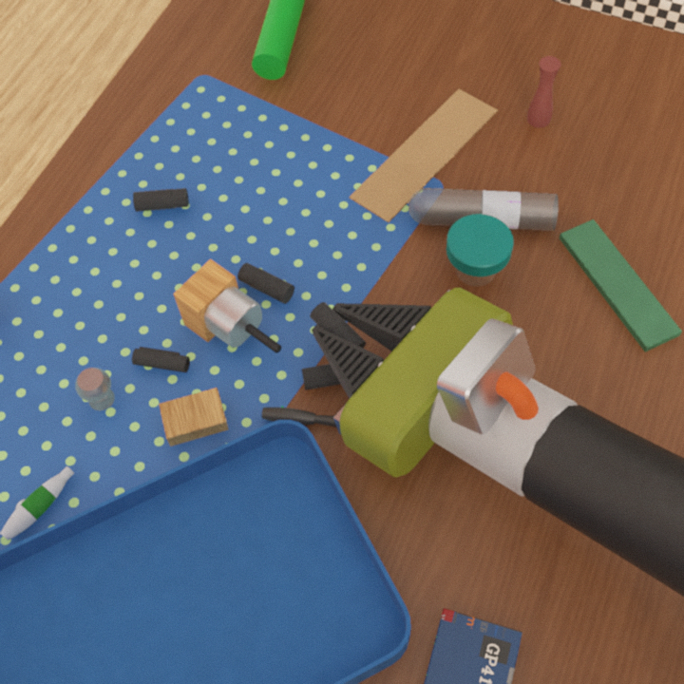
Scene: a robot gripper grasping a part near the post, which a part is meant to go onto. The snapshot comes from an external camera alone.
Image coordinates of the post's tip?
(279, 350)

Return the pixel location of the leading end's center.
(317, 309)

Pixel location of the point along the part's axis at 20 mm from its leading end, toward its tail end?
(337, 329)

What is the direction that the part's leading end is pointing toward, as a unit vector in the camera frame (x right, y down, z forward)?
[-0.68, -0.67, 0.29]

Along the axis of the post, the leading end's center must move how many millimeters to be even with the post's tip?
5 mm

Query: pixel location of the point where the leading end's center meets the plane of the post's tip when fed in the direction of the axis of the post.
(312, 306)

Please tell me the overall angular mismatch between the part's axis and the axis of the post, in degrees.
10
